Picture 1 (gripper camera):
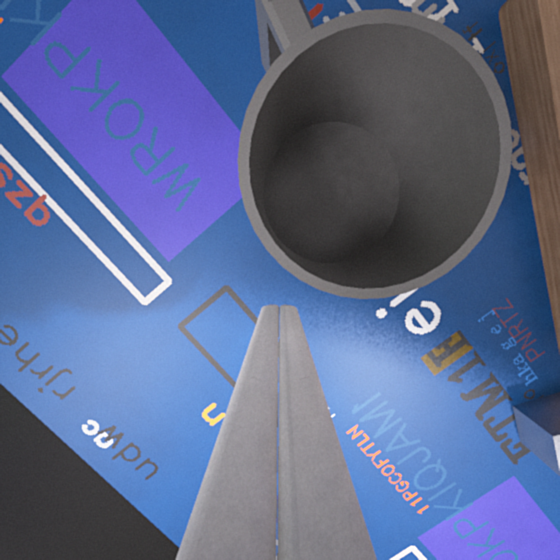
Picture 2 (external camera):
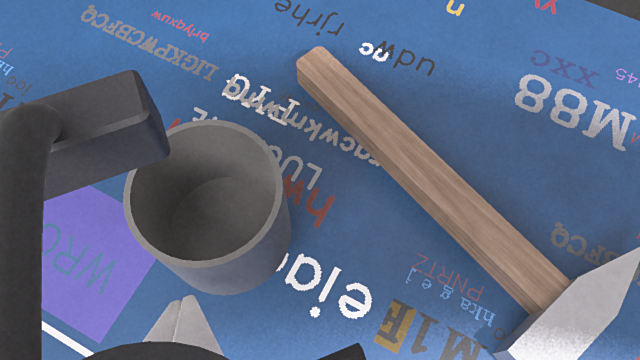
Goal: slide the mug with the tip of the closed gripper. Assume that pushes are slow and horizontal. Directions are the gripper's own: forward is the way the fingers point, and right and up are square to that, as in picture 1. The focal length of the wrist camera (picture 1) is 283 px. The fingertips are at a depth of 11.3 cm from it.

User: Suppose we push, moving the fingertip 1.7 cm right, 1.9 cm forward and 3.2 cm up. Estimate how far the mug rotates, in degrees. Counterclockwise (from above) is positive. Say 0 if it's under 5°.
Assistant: 0

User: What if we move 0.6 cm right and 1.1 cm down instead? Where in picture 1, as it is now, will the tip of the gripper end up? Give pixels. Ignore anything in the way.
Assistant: (294, 331)

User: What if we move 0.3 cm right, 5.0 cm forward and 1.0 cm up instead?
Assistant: (286, 227)

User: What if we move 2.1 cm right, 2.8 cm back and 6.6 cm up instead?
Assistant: (399, 178)

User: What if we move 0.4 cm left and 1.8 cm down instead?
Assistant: (270, 341)
